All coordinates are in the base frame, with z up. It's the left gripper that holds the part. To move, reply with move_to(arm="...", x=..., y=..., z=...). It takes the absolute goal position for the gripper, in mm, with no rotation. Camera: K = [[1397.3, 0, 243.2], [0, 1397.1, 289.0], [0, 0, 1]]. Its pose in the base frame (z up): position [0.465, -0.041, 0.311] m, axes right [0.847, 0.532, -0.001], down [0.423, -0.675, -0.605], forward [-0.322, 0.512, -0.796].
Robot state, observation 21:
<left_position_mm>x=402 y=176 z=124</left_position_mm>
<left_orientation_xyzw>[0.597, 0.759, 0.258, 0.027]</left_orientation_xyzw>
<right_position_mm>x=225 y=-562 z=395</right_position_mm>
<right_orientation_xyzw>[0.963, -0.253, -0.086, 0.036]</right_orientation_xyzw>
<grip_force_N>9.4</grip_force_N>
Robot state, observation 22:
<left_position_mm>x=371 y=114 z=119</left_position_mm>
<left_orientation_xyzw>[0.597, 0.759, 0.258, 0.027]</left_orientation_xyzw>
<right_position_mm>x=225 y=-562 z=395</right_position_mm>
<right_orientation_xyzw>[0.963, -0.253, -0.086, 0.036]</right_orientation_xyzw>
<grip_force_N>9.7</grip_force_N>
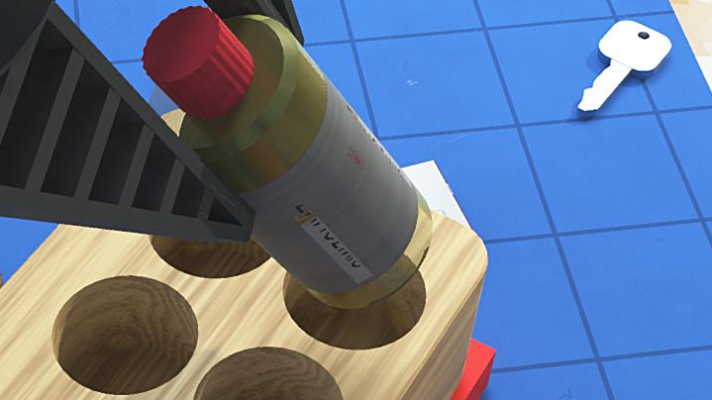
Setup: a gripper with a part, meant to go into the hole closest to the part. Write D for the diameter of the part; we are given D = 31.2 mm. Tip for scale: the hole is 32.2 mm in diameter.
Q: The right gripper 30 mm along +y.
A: move_to(arm="right", x=225, y=-532, z=395)
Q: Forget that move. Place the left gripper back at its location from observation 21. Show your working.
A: Now at x=371 y=114 z=119
Move by x=31 y=62 z=5
x: 371 + 31 = 402
y: 114 + 62 = 176
z: 119 + 5 = 124
Final answer: move_to(arm="left", x=402, y=176, z=124)
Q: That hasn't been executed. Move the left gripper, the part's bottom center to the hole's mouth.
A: move_to(arm="left", x=368, y=116, z=99)
